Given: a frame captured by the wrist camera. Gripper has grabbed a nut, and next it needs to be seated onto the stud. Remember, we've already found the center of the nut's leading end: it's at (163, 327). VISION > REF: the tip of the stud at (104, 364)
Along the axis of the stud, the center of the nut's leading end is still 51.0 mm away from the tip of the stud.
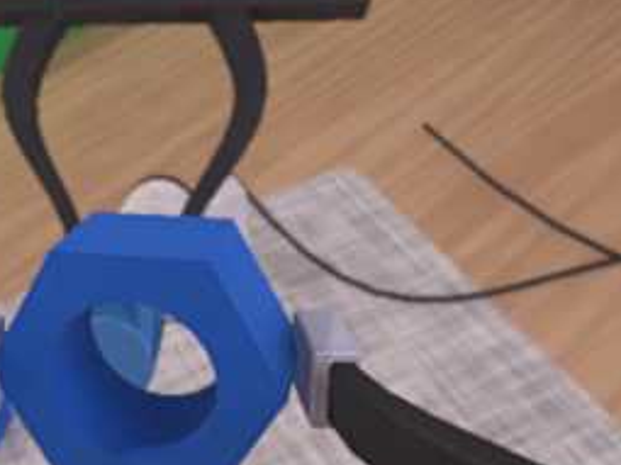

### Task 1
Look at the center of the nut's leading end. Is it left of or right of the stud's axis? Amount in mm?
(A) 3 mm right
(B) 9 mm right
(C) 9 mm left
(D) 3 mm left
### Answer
B

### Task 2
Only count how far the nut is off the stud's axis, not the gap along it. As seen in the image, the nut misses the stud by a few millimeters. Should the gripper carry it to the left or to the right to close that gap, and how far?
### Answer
To the left, 9 mm

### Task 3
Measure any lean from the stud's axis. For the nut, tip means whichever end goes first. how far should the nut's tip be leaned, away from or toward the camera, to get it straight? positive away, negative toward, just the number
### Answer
+3.9°

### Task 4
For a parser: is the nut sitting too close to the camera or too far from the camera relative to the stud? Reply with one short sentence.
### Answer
It is too close to the camera.

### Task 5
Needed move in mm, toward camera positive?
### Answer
-35 mm
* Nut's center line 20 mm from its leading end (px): (131, 382)
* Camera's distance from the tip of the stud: 19.8 cm
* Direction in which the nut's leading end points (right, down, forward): [0.28, -0.34, 0.90]
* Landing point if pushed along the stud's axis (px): (183, 240)
